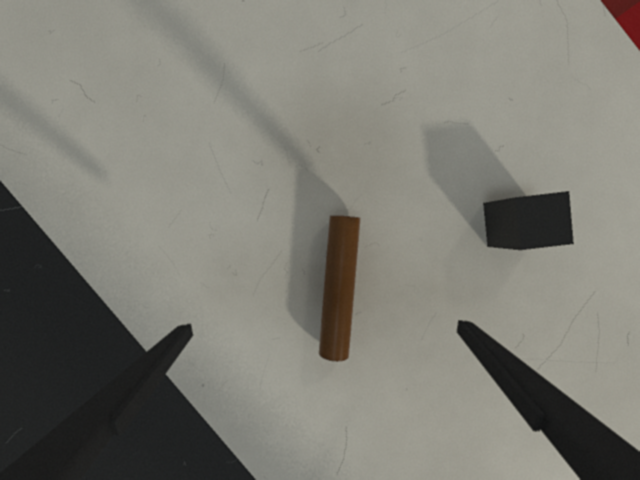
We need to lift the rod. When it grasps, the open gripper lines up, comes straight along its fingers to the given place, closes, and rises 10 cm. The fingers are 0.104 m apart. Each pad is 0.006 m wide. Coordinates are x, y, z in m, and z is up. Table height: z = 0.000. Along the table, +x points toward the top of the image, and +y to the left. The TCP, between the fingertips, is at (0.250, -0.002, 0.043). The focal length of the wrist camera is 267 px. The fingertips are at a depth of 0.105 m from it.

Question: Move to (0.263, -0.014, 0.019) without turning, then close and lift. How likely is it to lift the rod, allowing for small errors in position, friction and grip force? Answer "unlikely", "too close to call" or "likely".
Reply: unlikely

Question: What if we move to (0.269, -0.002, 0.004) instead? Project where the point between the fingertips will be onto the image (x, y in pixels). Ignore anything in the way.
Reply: (323, 266)
